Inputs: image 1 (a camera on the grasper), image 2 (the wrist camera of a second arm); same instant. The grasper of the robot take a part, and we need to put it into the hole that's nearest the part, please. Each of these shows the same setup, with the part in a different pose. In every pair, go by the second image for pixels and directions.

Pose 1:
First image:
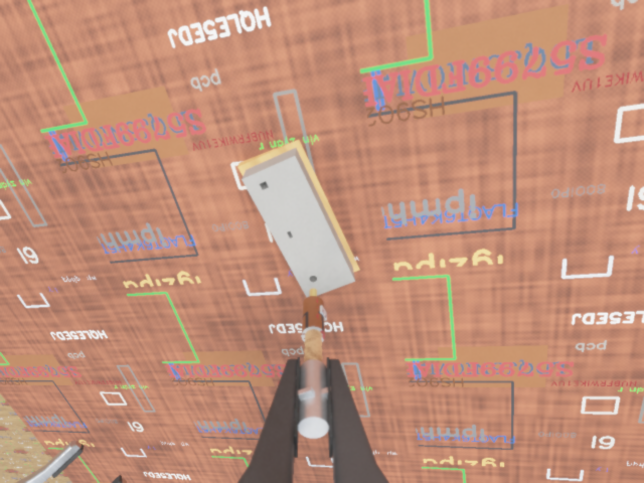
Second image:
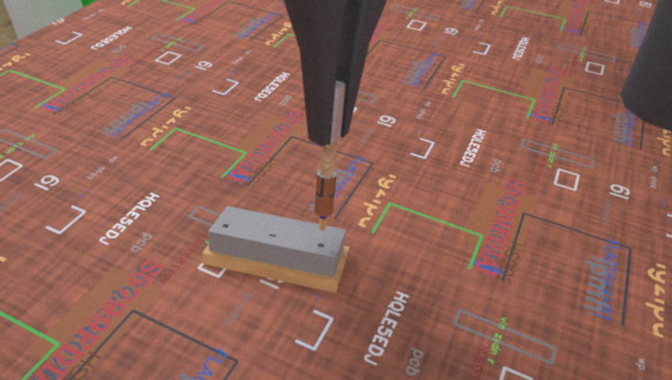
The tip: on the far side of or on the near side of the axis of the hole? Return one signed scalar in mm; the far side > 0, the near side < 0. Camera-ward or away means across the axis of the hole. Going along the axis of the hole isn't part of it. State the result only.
0.0
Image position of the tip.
x=322, y=228

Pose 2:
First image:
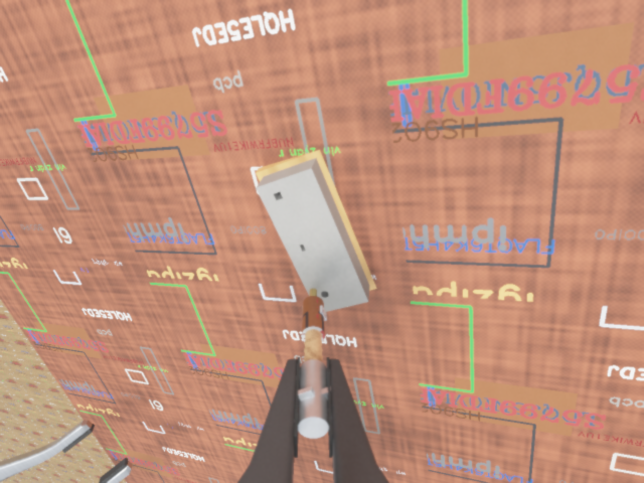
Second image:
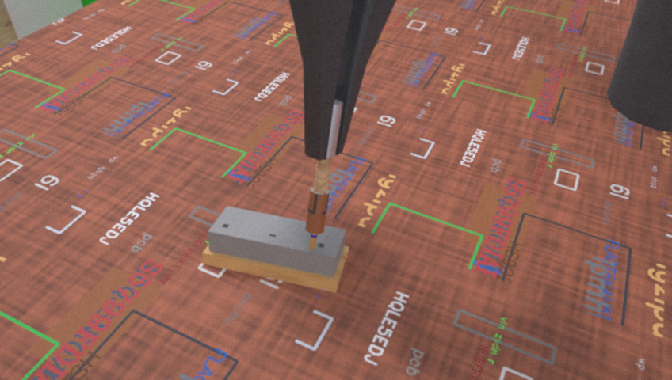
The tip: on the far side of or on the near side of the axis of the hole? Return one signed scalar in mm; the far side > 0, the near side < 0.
-3.5
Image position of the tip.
x=312, y=248
